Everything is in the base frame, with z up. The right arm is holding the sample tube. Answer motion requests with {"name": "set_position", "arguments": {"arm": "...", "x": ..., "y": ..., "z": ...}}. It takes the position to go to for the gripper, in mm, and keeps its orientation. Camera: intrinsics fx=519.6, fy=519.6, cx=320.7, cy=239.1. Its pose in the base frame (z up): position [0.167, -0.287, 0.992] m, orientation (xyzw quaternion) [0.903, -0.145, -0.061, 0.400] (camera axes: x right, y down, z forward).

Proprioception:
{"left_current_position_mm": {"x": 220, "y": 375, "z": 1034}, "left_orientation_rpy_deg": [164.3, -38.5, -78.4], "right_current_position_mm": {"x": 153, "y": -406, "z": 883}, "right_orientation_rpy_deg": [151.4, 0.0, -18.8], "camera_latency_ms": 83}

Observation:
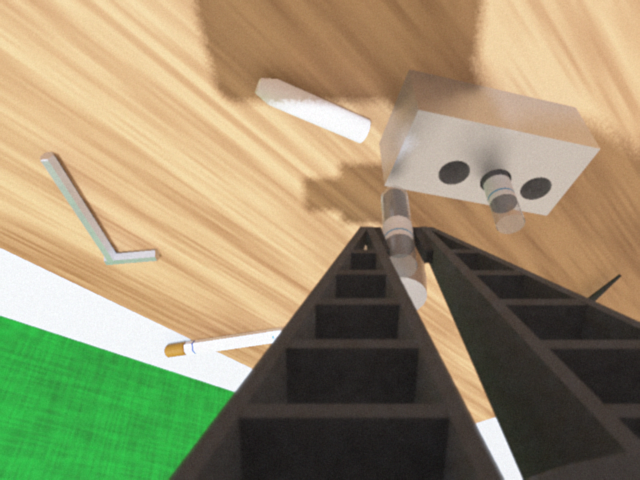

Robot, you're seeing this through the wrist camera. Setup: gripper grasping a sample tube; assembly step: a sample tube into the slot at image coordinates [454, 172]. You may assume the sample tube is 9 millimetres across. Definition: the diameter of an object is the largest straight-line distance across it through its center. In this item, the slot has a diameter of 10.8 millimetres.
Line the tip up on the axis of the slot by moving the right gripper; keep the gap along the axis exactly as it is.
{"name": "set_position", "arguments": {"arm": "right", "x": 174, "y": -408, "z": 883}}

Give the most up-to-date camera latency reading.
83 ms
